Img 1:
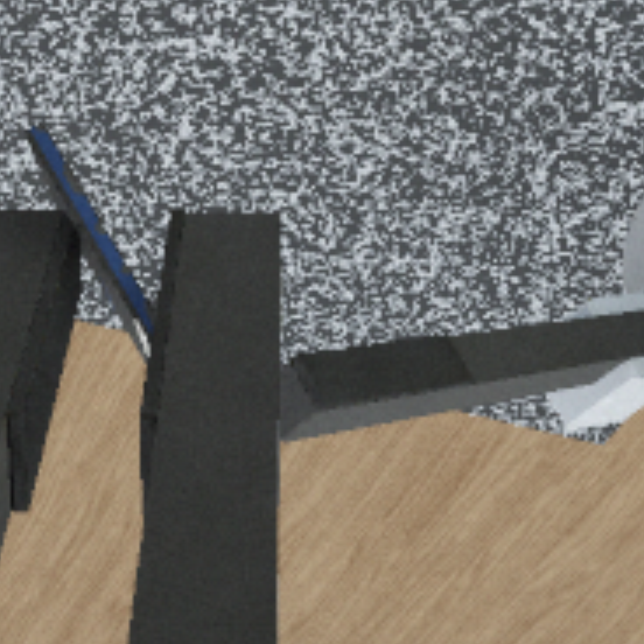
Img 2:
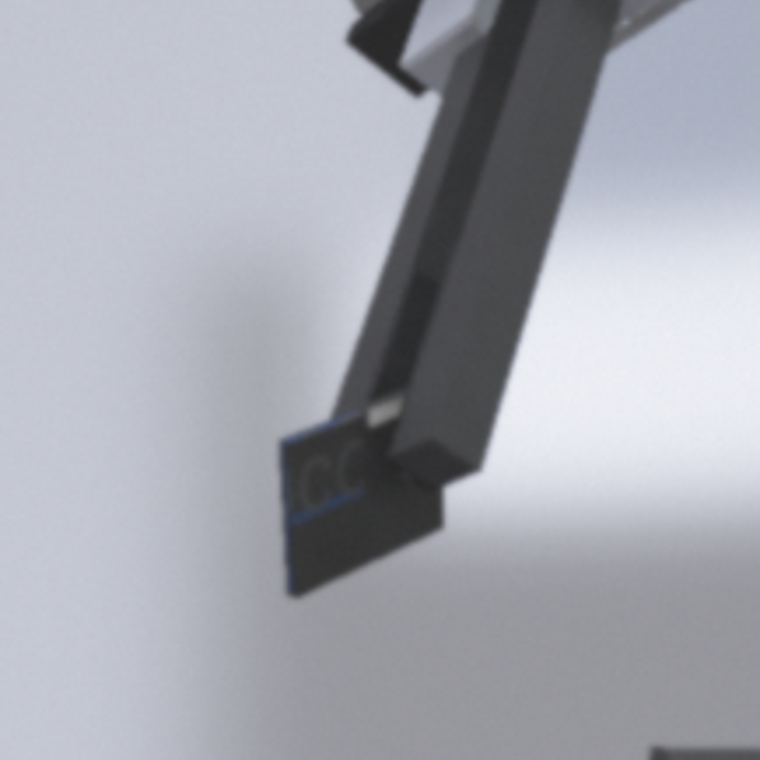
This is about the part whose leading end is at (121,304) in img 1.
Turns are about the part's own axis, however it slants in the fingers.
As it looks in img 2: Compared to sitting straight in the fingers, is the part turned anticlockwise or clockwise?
Clockwise
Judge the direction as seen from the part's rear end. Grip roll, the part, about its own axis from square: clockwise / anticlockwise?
Anticlockwise
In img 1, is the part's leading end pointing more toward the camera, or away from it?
Away
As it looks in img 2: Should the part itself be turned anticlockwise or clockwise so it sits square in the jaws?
Anticlockwise
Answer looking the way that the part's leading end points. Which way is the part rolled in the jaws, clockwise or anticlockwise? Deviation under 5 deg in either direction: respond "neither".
Anticlockwise
